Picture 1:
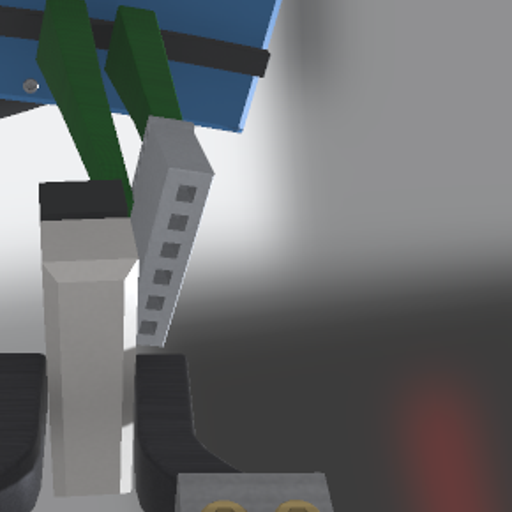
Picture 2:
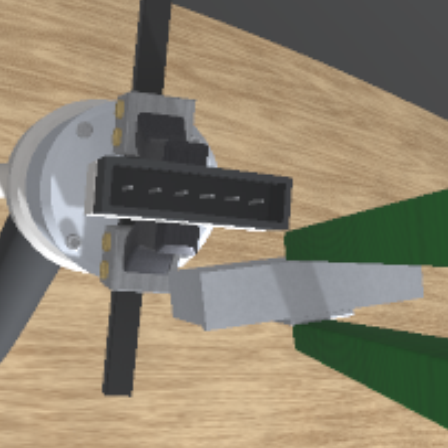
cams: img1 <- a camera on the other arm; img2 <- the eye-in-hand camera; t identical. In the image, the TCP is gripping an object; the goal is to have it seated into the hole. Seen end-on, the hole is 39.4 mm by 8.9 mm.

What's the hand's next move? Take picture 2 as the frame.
Roll the object 11° clockwise, as seen from its back end. Shift the object 17.4 mm toward the top of the picture and 6.2 mm toward the viewer. Then push it straight in.
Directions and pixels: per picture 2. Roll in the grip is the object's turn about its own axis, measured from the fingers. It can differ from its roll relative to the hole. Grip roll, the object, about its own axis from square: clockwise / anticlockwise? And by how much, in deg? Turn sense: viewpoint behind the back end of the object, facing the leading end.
0°
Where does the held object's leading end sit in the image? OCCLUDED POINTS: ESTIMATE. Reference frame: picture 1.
(166, 263)
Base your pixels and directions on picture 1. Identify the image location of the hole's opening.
(82, 300)
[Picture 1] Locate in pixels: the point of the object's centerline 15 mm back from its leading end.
(153, 223)
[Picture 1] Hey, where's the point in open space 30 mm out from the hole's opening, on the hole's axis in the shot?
(72, 210)
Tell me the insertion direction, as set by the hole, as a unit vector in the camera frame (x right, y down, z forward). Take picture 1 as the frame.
[0.07, 0.66, -0.74]
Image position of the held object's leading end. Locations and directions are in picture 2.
(268, 281)
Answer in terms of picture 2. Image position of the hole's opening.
(201, 193)
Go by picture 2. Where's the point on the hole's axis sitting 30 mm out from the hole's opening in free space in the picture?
(256, 185)
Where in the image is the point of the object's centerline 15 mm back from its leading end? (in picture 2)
(302, 284)
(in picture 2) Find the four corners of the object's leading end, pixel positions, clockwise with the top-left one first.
(167, 271), (354, 248), (358, 290), (172, 317)
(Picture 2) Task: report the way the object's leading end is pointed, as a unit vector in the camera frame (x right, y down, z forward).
[-0.20, -0.08, 0.98]
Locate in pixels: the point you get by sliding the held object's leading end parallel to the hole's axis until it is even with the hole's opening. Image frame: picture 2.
(227, 274)
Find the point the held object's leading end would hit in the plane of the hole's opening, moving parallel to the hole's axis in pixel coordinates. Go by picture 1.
(184, 333)
